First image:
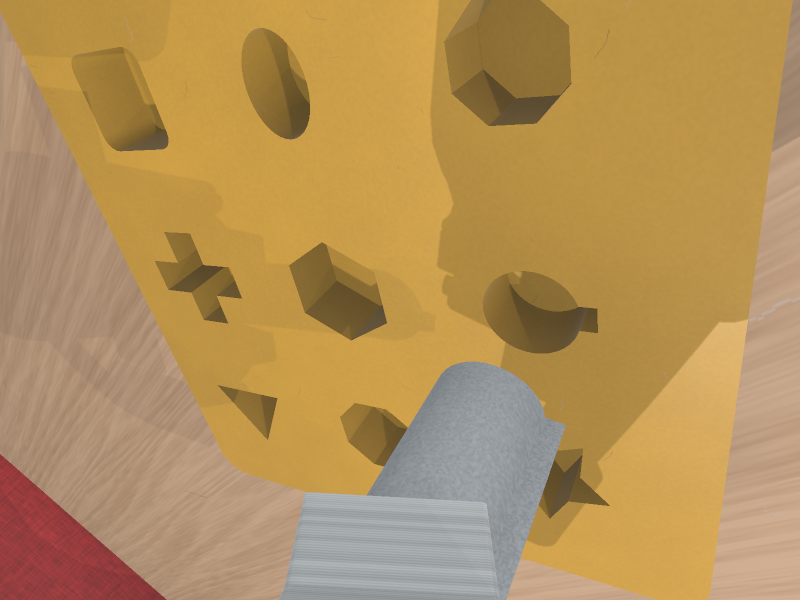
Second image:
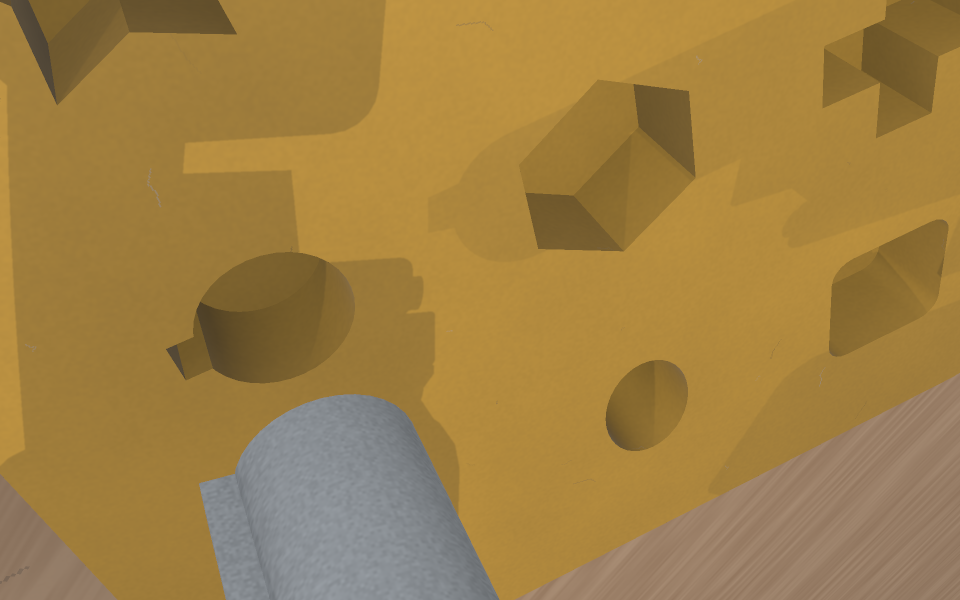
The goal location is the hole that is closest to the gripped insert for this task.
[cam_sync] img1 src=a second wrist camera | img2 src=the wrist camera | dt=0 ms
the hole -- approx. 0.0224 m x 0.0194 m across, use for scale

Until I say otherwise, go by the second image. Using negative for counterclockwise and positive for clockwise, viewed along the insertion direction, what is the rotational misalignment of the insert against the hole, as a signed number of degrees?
+15°
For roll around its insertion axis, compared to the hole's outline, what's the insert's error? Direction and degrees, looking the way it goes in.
Clockwise 15°
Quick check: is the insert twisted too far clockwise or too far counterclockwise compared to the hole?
clockwise
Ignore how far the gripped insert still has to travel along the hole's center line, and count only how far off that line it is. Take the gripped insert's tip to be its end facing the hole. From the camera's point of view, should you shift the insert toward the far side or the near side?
The far side
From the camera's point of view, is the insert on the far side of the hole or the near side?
The near side
